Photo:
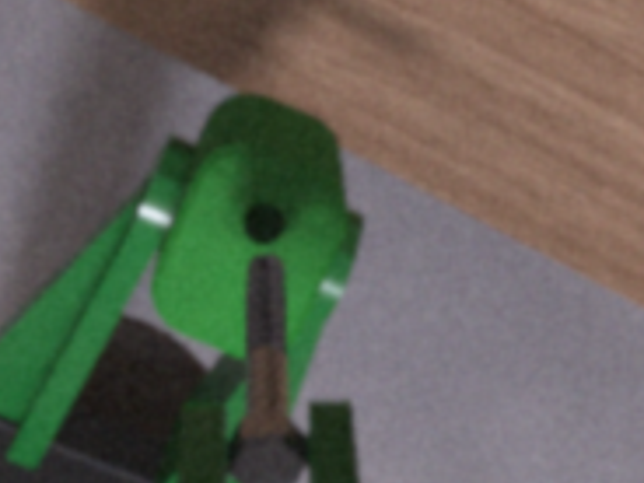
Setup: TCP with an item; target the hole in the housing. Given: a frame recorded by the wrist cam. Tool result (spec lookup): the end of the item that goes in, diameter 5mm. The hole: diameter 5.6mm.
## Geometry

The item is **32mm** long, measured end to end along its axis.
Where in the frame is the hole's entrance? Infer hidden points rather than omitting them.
(264, 223)

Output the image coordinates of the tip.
(265, 268)

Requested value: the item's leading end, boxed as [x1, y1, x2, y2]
[246, 252, 285, 284]

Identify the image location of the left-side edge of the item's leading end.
(246, 268)

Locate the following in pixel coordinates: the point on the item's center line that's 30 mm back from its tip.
(266, 456)

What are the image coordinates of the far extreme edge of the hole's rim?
(263, 244)

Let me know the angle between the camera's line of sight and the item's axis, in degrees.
38°

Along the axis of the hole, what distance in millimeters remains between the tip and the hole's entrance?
7 mm

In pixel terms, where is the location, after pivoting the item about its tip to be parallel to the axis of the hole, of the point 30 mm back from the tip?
(262, 389)

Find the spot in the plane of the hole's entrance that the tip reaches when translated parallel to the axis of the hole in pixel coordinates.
(266, 245)

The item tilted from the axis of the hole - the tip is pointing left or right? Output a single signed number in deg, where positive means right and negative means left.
-1

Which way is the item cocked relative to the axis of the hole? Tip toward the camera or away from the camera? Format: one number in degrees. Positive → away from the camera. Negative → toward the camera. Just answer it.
-15

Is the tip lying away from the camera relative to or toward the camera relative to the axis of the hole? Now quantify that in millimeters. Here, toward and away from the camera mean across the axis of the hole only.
away, 3 mm

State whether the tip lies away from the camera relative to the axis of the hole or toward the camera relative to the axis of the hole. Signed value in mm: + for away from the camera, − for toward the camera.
3
